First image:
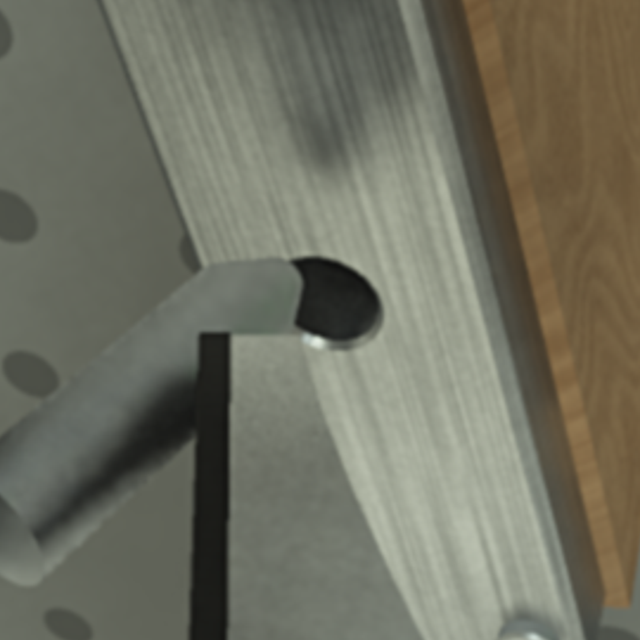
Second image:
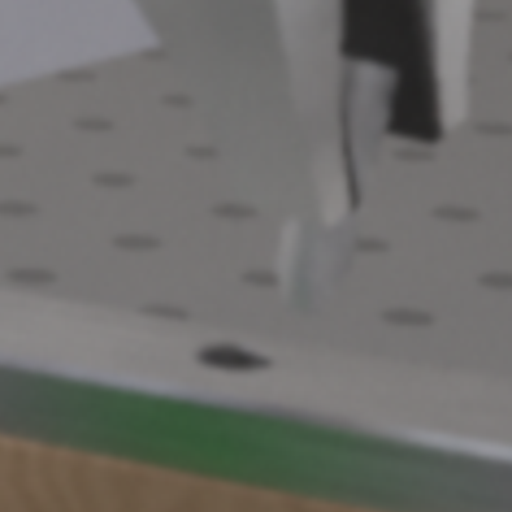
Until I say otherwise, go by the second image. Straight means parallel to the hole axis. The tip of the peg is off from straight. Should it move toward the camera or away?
away

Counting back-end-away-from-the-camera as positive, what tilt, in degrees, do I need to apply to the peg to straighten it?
-15 degrees

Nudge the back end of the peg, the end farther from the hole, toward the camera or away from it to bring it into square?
Toward the camera

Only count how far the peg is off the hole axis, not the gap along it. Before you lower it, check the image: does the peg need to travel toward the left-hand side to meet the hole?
Yes

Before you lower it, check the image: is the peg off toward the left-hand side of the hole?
No

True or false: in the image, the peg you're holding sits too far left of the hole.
False

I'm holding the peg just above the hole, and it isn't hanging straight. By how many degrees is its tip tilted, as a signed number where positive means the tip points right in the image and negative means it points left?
-11°

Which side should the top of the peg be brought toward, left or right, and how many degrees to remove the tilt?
Left, 11°

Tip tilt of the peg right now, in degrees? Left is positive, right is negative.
+11°

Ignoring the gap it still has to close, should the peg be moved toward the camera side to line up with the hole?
No

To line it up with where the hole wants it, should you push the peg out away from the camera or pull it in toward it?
Push out

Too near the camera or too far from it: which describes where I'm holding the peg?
Too near the camera.
